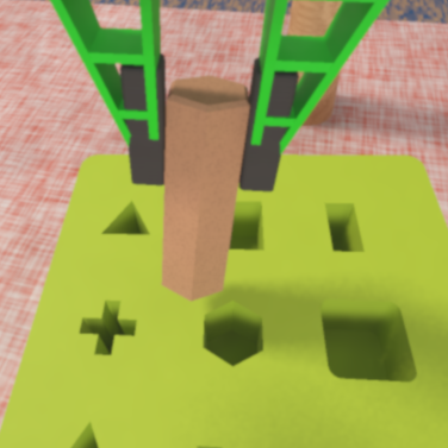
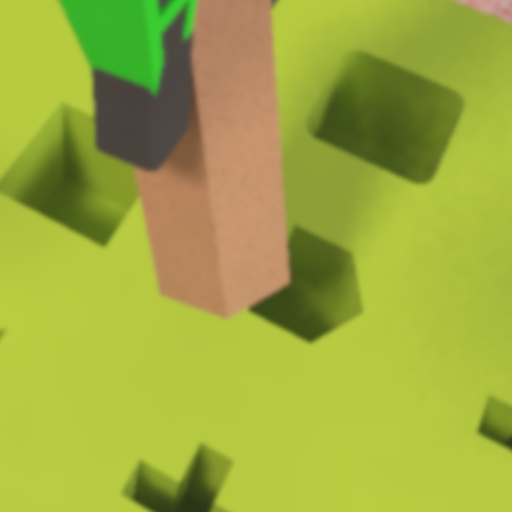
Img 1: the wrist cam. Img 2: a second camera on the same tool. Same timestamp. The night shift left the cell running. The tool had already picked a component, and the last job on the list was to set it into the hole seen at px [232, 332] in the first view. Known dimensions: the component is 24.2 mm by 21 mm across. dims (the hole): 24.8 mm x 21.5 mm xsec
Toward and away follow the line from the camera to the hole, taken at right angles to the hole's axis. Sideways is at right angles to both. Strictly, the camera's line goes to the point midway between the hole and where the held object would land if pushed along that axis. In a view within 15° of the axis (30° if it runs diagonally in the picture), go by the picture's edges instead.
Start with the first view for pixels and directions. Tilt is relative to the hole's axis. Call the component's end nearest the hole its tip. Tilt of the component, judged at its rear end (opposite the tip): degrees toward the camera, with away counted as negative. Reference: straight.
-15.7°
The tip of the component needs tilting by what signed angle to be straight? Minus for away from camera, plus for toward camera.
-15.7°
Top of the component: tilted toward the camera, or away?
Away
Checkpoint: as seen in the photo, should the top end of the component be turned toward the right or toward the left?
left
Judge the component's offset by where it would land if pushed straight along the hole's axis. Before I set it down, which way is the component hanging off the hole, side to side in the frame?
Left
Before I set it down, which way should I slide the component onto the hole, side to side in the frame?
Right
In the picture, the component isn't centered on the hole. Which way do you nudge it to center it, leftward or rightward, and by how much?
Rightward, 13.6 mm
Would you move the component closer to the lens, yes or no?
Yes
